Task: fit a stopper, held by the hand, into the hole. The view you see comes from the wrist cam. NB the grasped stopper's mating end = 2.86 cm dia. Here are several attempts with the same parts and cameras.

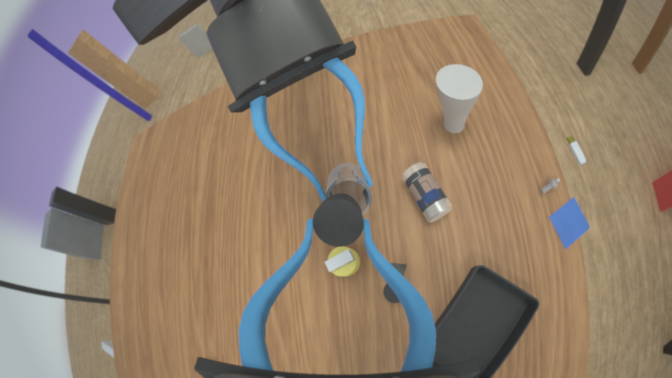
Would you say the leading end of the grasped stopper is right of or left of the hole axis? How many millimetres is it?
left, 5 mm

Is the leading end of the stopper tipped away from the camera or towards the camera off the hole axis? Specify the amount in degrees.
away, 7.5°
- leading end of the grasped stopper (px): [341, 209]
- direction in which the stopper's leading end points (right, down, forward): [0.09, -0.22, 0.97]

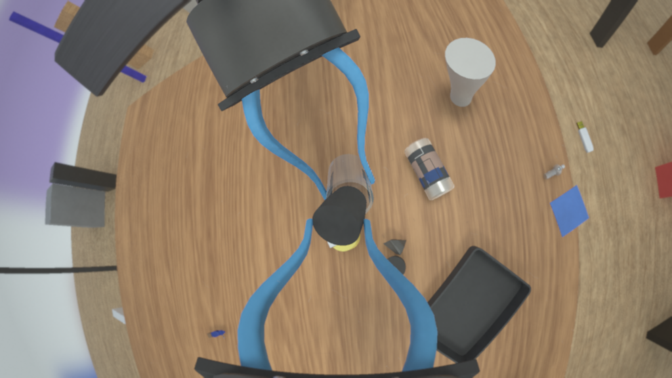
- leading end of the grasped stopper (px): [350, 200]
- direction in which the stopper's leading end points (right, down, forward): [0.34, -0.50, 0.80]

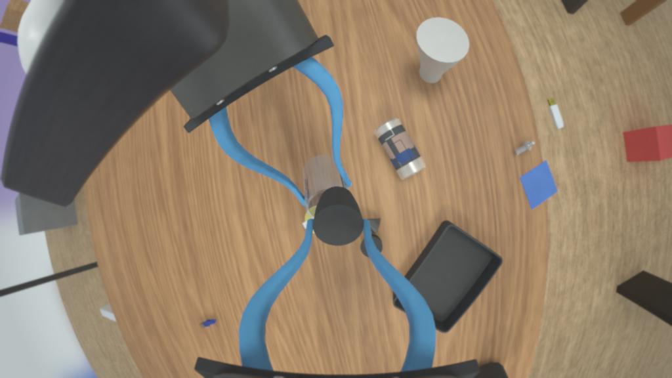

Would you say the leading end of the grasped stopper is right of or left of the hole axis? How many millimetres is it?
right, 6 mm

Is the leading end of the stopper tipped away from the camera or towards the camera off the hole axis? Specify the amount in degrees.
away, 13.3°
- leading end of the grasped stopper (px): [336, 201]
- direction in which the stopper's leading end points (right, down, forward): [-0.03, -0.47, 0.88]

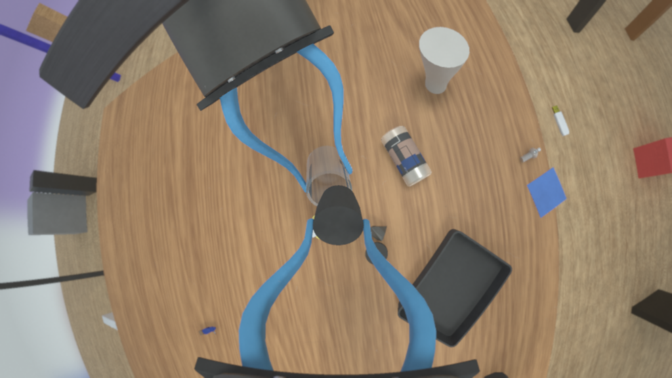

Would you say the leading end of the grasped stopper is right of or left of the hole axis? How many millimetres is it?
right, 6 mm

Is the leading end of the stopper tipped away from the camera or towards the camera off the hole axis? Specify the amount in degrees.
away, 3.1°
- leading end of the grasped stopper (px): [338, 199]
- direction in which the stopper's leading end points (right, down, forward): [0.01, -0.52, 0.85]

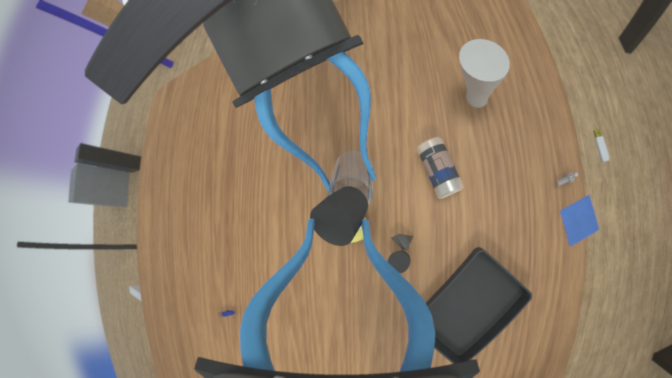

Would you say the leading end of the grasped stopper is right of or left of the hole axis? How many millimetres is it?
right, 2 mm
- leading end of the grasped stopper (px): [352, 201]
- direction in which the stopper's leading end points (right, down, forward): [0.48, -0.48, 0.73]

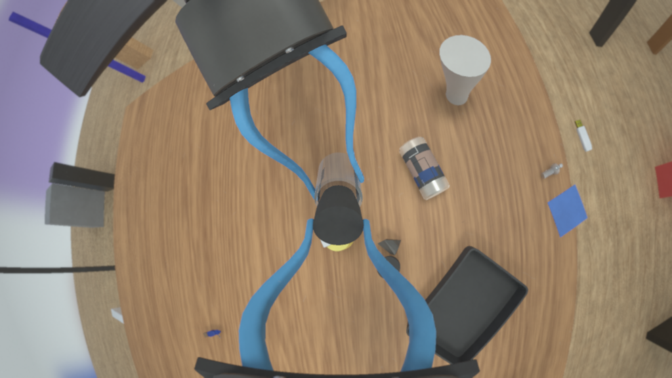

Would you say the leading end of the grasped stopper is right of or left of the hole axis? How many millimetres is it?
0 mm

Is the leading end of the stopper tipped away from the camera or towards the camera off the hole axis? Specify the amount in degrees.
0.0°
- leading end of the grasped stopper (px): [338, 199]
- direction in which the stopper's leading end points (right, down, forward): [0.01, -0.52, 0.85]

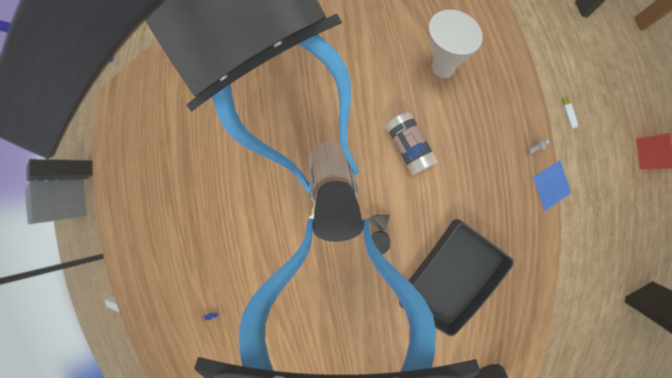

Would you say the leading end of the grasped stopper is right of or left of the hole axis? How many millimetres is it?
right, 1 mm

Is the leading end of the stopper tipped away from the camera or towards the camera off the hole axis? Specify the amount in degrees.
towards, 9.3°
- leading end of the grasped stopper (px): [335, 192]
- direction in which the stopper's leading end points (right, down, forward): [-0.06, -0.77, 0.64]

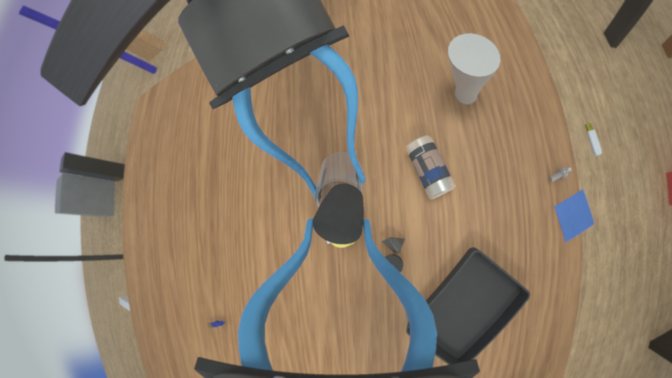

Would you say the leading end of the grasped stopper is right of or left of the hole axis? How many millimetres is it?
right, 5 mm

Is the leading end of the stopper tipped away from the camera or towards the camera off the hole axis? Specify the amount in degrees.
towards, 5.5°
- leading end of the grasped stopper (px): [346, 197]
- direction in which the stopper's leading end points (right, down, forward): [0.21, -0.61, 0.77]
